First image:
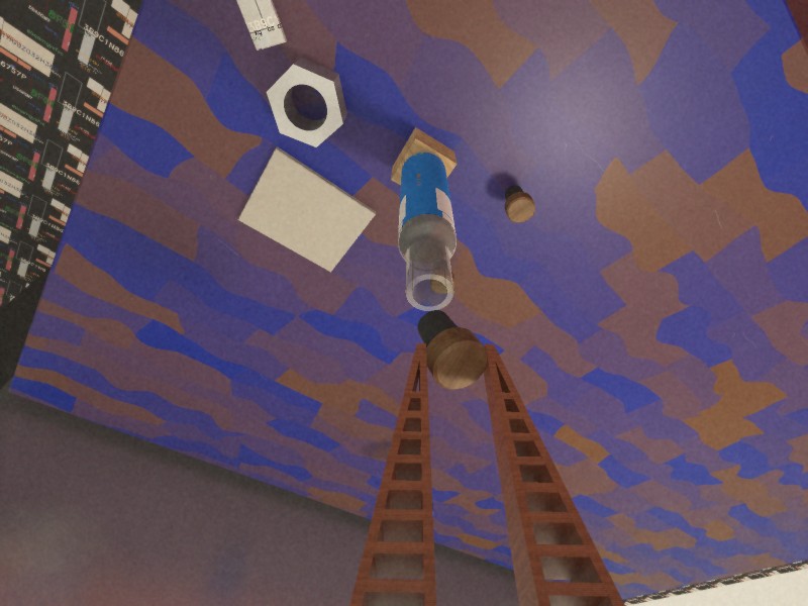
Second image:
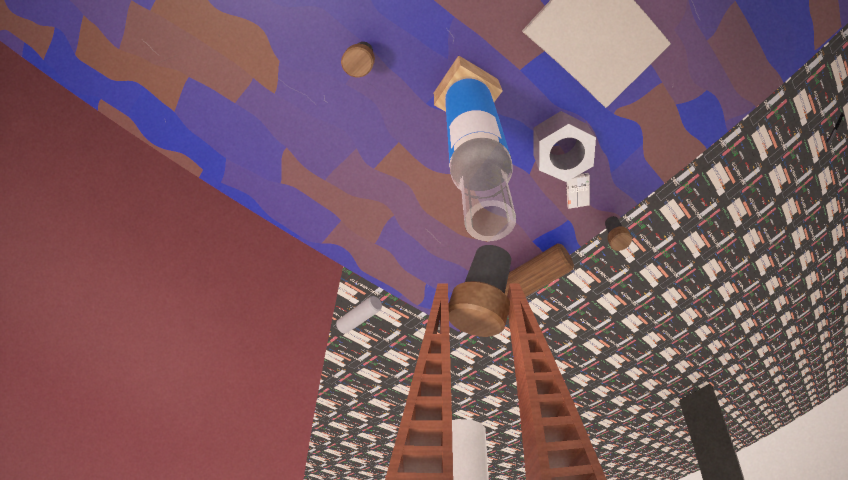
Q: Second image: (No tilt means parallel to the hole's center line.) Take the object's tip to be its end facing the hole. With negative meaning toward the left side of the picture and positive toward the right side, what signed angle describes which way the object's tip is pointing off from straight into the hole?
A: +19.5°

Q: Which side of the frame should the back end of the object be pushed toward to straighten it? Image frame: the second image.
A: Right

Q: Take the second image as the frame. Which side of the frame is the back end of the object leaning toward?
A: Left

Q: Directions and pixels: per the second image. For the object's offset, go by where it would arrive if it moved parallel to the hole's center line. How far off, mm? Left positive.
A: 0.8 mm

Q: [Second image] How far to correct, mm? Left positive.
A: -0.8 mm

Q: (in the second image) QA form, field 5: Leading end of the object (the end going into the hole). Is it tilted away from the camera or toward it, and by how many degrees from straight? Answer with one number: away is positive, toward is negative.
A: -7.5°

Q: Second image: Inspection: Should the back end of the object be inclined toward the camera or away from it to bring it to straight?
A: The back end should be inclined 7.5° toward the camera.

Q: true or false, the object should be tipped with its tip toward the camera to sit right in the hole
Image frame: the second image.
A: false
